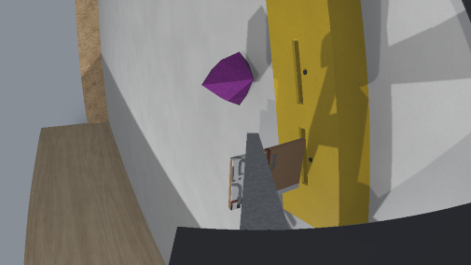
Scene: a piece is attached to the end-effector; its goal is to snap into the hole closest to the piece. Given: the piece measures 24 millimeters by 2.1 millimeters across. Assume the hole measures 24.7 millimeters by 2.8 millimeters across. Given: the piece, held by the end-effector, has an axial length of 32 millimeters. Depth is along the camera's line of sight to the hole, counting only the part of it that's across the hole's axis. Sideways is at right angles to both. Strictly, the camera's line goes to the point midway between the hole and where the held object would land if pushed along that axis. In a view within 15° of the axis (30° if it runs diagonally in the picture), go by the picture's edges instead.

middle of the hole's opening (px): [303, 156]
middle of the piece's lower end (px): [300, 163]
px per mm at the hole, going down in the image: 2.4
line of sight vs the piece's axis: 56.3°
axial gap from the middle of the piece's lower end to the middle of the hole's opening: 2.4 mm
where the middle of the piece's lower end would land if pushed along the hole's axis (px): [305, 161]
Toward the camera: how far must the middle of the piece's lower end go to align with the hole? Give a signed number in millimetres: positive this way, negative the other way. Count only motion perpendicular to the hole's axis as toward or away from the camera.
-0.2
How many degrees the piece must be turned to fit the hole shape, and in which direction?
15.1° counterclockwise
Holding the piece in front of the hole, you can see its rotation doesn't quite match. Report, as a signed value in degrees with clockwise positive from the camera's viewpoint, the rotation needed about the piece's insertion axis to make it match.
-15.1 degrees
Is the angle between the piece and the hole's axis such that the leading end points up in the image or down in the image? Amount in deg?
down, 0.6°
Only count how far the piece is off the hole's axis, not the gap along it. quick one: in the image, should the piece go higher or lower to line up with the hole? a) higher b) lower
a
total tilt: 0.7°
